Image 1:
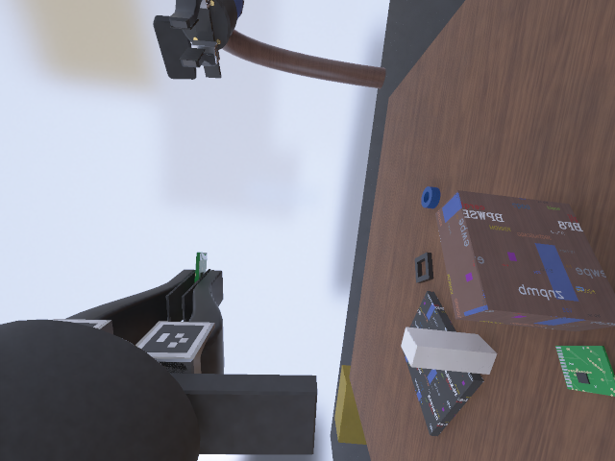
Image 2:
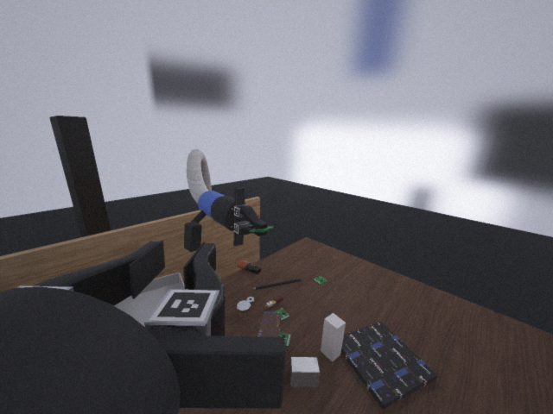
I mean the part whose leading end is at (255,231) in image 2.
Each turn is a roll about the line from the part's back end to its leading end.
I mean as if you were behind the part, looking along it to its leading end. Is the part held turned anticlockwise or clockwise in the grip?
Clockwise
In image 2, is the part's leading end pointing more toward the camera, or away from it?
Toward
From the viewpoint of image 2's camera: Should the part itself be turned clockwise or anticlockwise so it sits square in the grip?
Clockwise
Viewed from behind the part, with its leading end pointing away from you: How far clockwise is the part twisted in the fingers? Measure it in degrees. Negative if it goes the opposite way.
13
